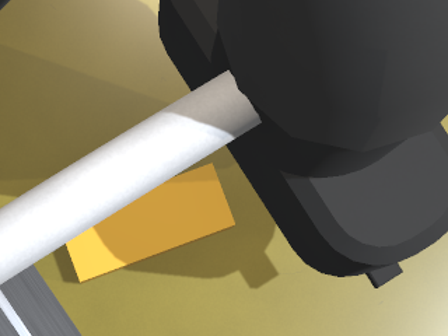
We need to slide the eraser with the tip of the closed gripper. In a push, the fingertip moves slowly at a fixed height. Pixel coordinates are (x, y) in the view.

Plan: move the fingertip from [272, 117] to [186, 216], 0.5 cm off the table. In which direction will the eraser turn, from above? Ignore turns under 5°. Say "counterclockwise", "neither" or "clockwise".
clockwise
